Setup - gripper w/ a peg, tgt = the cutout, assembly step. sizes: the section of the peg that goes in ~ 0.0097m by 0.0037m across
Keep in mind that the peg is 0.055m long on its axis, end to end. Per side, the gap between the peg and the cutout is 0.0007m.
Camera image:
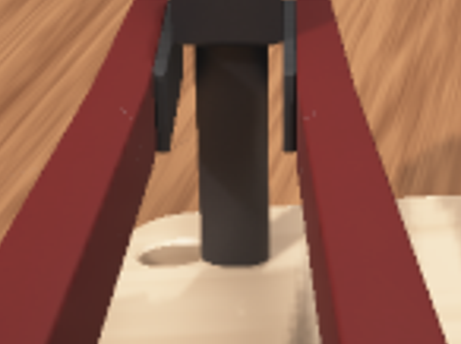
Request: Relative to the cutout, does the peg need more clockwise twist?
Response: Yes.
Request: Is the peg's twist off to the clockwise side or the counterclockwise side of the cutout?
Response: counterclockwise
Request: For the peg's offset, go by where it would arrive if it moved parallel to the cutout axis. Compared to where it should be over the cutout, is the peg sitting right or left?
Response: right
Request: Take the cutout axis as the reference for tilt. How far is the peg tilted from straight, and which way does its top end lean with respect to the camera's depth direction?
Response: 3.1 degrees, top end toward the camera
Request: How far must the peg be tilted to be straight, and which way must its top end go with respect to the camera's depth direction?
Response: 3.1 degrees, top end away from the camera
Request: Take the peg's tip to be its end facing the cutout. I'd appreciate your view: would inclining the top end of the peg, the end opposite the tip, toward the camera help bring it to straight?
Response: No
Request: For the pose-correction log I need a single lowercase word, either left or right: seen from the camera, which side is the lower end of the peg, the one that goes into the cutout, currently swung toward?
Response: left
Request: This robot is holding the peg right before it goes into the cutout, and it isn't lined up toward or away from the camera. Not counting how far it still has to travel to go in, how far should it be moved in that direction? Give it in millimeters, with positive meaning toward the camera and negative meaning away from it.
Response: -7.1 mm
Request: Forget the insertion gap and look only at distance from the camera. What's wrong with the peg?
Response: Too close to the camera.
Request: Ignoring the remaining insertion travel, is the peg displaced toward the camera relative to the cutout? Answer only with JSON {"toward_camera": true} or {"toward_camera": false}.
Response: {"toward_camera": true}
